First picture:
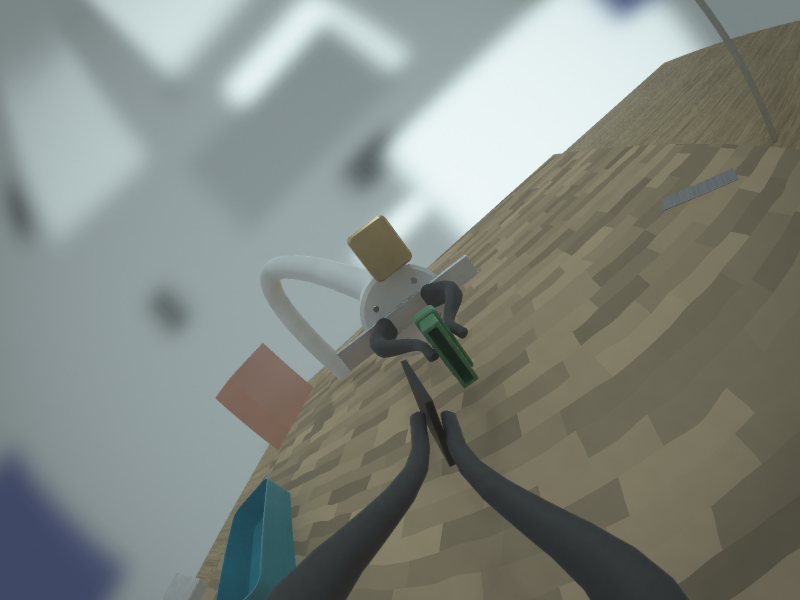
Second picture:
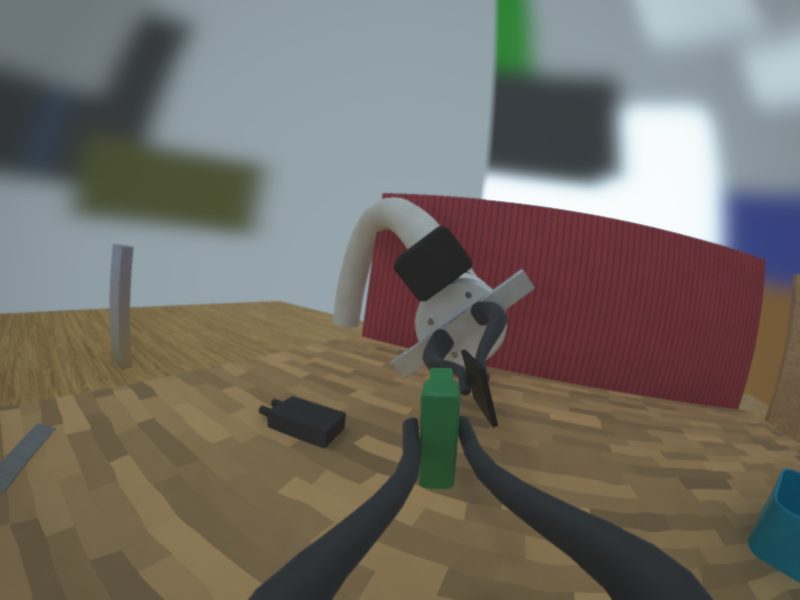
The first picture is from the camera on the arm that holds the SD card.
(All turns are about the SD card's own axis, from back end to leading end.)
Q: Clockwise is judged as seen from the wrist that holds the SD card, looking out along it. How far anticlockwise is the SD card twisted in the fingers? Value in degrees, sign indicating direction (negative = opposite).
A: +20
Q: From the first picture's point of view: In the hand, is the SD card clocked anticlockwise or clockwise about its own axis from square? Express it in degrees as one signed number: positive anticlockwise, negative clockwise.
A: +20
